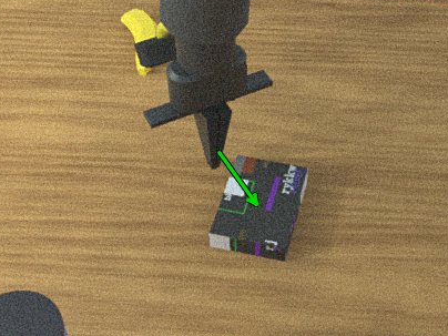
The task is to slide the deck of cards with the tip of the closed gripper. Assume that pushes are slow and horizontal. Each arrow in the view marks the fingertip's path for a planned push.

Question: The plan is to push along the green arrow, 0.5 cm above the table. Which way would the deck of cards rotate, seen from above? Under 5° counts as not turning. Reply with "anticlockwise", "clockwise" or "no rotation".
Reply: clockwise
